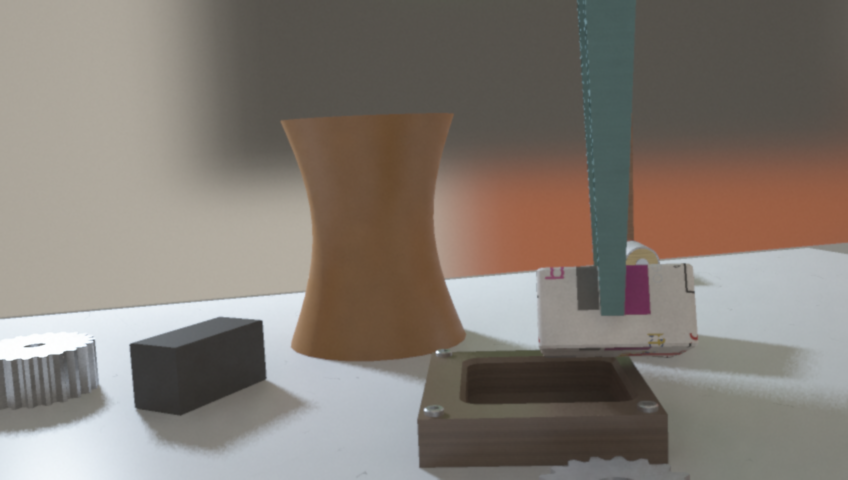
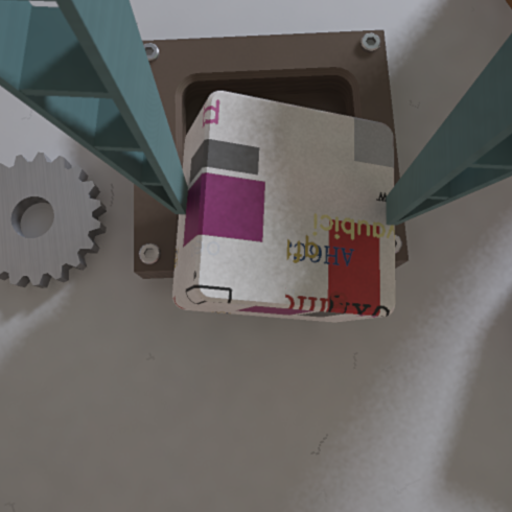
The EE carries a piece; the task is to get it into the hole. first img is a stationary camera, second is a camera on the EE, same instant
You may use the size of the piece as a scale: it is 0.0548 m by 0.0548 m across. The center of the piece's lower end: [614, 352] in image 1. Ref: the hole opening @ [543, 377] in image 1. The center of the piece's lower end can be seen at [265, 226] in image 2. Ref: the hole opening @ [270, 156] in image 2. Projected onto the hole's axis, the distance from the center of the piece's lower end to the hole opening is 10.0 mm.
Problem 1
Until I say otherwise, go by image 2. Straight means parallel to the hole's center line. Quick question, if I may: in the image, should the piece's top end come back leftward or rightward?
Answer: It should come back 18° leftward.
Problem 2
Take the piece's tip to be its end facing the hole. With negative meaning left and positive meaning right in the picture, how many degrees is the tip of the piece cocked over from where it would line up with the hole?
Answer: -18°
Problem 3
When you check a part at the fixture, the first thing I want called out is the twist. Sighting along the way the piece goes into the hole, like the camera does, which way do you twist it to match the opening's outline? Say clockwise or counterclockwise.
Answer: counterclockwise
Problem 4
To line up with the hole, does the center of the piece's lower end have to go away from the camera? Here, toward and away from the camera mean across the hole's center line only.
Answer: Yes
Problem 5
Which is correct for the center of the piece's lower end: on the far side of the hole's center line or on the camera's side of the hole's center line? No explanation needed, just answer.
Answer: Camera's side
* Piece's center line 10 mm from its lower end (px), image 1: [612, 325]
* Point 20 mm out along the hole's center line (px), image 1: [541, 326]
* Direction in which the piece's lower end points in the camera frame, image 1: [0.00, 0.98, -0.20]
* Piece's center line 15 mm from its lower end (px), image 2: [284, 215]
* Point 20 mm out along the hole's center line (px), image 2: [273, 132]
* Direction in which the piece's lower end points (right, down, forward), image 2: [-0.30, 0.21, 0.93]
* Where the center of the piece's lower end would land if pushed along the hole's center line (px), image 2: [264, 233]
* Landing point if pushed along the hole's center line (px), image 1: [614, 378]
